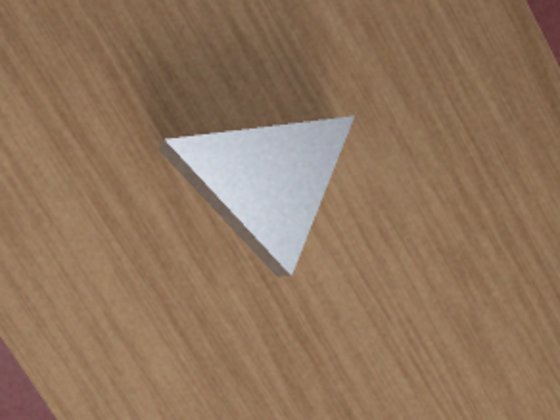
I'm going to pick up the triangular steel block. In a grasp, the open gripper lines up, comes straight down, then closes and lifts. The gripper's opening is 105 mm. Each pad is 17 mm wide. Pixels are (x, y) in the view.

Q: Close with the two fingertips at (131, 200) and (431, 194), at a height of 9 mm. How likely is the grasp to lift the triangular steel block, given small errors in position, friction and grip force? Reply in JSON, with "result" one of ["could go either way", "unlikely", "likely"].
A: {"result": "could go either way"}
